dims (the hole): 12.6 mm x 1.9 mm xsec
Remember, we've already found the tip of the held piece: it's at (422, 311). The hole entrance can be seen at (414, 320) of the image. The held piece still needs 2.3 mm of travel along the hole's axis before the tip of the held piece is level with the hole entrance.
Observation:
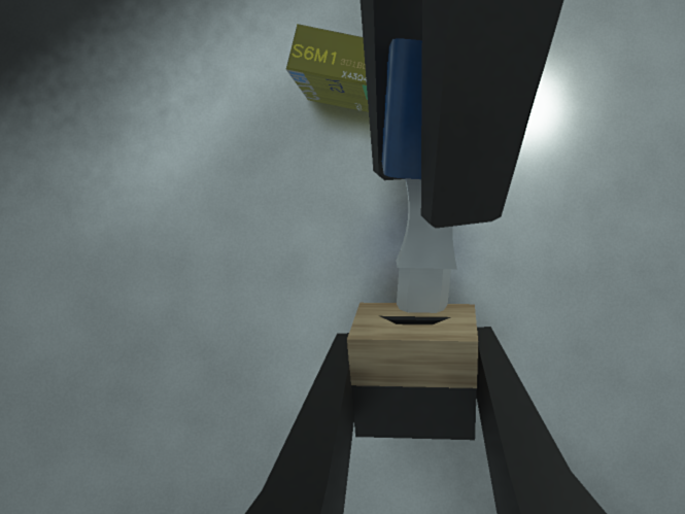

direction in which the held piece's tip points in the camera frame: [-0.09, 0.97, 0.22]
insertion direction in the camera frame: [0.01, 0.94, 0.33]
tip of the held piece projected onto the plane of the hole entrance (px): (422, 320)
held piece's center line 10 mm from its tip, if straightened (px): (421, 269)
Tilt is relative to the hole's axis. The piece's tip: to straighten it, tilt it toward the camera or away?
Away, by 6°.
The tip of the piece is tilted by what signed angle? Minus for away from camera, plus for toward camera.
+6°
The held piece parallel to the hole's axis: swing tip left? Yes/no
no
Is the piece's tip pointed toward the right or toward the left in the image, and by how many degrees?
Toward the left, 6°
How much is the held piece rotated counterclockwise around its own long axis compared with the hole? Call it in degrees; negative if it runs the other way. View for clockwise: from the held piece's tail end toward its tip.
10
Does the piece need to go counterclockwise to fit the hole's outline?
No
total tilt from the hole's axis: 8 degrees
